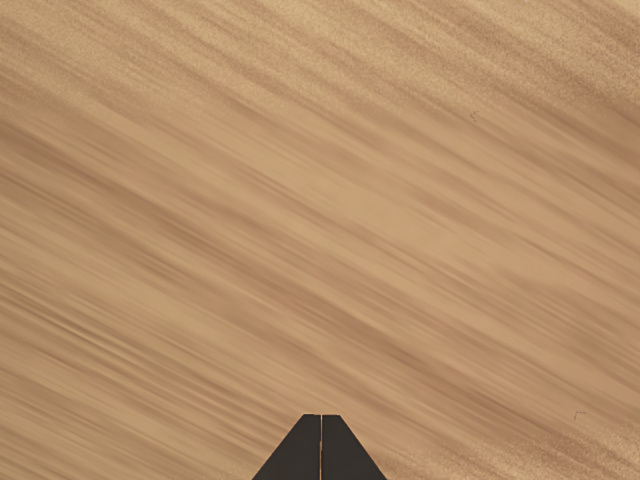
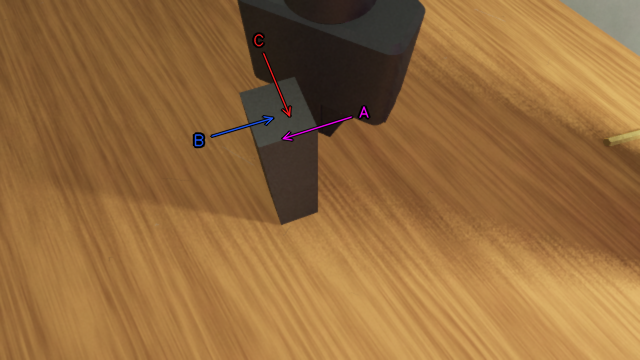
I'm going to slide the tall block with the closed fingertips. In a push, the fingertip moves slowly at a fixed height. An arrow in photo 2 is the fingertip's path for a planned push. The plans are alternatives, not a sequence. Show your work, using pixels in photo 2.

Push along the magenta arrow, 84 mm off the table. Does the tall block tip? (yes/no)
Center of mass: (286, 164)
Path: (351, 117) to (283, 138)
The push is 84 mm up, and the edge of the base is 14 mm past the center of mass.
Tipping takes table friction over about 0.2, and most tables have more.
Answer: yes

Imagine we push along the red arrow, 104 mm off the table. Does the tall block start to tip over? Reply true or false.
Center of mass: (286, 164)
Path: (263, 53) to (289, 115)
The push is 104 mm up, and the edge of the base is 17 mm past the center of mass.
Tipping takes table friction over about 0.2, and most tables have more.
Answer: true
